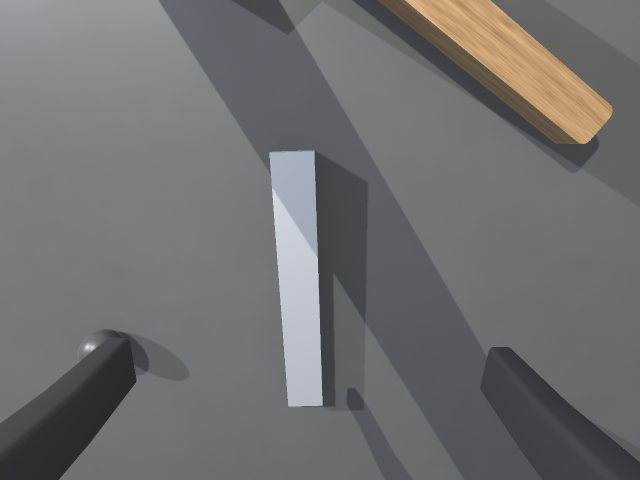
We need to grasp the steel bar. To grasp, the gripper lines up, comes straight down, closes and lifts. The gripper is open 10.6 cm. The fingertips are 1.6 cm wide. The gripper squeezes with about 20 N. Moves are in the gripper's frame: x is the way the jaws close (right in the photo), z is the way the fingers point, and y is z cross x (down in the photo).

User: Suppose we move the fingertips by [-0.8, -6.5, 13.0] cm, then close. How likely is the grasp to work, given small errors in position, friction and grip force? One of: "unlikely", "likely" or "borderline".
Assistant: unlikely
